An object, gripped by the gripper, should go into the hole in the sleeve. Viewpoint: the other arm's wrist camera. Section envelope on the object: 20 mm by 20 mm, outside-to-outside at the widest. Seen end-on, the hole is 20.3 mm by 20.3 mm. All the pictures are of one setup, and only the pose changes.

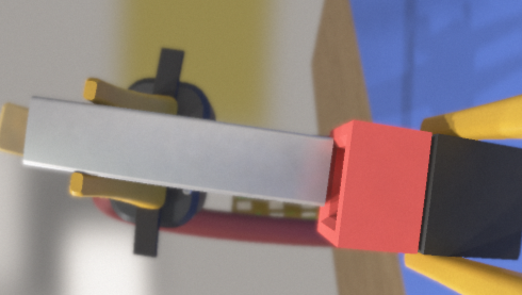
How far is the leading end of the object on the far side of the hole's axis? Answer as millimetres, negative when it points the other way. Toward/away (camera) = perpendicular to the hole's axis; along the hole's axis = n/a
+16
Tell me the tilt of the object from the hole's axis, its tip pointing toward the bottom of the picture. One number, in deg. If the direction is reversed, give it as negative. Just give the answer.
0.0
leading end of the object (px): [323, 170]

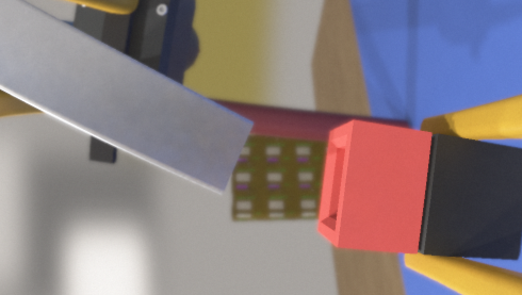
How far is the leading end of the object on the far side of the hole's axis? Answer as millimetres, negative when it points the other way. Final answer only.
+1
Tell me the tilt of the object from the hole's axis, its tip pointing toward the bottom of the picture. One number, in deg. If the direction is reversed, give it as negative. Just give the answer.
+16.3
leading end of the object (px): [227, 155]

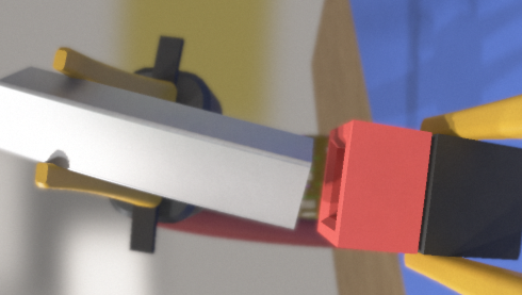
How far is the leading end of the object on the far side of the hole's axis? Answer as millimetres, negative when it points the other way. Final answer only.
+2
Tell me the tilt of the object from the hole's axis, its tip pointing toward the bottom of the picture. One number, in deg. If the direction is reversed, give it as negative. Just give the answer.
+6.4
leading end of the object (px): [303, 182]

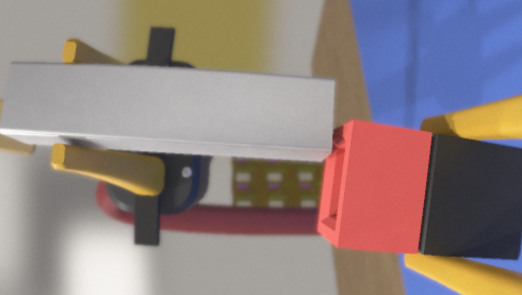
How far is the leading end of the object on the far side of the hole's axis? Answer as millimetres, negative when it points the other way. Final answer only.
+4
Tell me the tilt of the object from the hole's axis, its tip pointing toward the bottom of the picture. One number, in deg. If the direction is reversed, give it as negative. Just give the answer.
-4.4
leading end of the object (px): [327, 122]

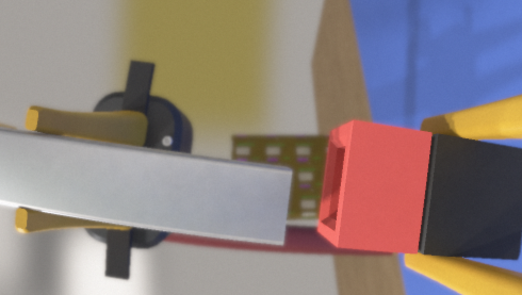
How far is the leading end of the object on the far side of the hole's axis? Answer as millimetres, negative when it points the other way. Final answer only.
+4
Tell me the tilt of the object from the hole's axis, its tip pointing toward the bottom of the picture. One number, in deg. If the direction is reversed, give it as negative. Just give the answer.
-0.2
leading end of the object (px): [284, 203]

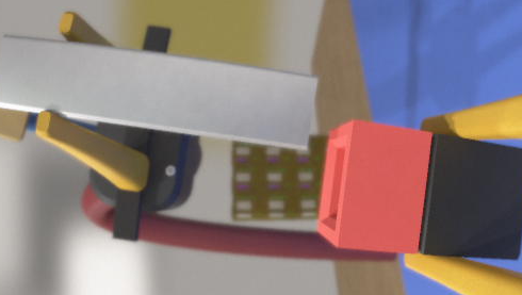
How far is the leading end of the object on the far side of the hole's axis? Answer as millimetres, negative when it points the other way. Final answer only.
+7
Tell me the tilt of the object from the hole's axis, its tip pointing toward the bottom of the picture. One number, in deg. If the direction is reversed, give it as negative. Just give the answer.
0.0
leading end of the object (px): [308, 113]

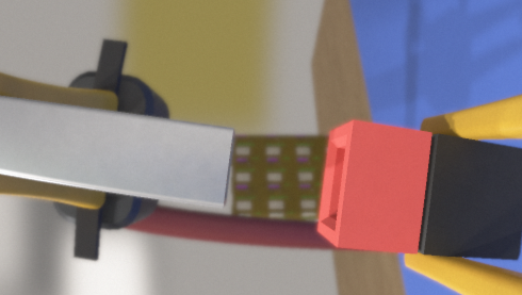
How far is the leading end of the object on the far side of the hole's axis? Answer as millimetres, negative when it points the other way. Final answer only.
0
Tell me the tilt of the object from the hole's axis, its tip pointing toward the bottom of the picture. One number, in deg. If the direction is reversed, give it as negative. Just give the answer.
0.0
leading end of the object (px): [229, 168]

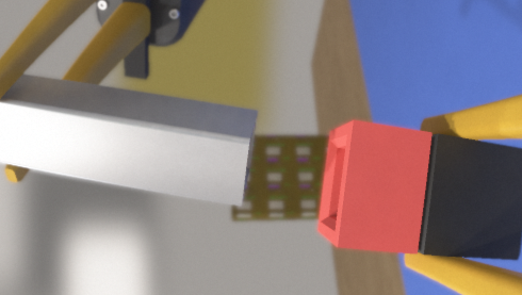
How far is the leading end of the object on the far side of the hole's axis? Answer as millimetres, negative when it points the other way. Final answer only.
+1
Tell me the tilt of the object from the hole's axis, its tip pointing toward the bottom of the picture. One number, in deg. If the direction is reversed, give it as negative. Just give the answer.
+1.3
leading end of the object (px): [249, 156]
